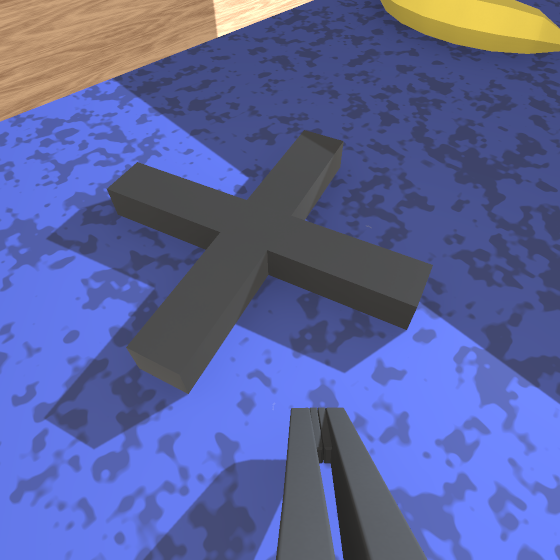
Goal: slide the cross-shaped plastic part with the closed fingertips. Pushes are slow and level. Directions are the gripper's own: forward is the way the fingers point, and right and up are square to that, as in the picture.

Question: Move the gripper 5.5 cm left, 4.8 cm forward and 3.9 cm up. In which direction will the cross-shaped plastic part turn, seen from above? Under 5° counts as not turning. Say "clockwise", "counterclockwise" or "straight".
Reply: clockwise
